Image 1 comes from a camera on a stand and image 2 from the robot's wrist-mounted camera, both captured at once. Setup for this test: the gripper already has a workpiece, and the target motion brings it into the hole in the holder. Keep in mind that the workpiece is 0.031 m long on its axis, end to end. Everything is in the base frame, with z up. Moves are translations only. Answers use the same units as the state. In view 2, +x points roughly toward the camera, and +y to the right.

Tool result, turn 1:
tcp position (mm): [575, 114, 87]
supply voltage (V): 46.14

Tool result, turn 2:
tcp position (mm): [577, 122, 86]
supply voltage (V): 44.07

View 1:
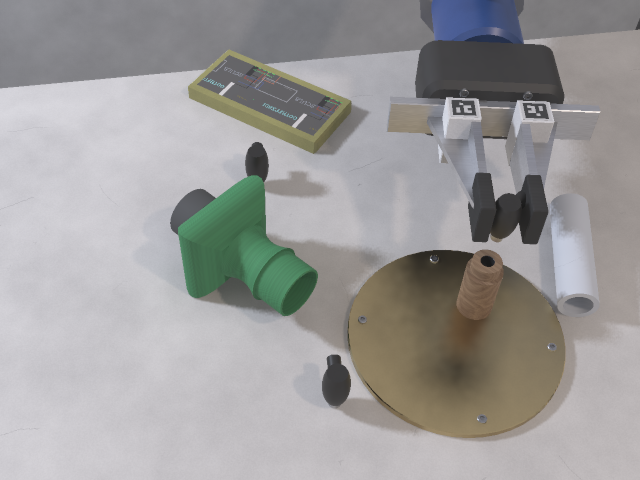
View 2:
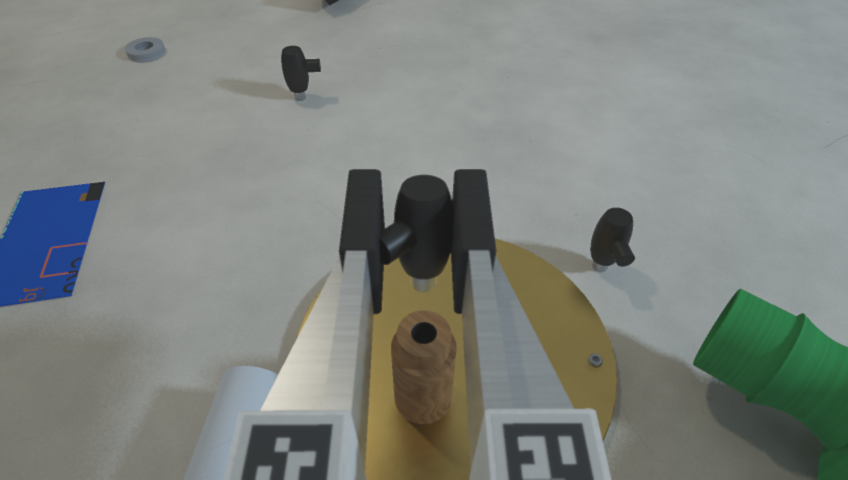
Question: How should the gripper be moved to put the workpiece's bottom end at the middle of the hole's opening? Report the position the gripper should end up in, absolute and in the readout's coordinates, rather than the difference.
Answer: [578, 122, 64]
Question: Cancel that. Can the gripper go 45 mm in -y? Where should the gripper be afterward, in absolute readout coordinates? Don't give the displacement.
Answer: [577, 77, 86]
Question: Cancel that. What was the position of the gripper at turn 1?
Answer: [575, 114, 87]
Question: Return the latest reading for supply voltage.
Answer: 44.07 V
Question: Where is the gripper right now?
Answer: [577, 122, 86]
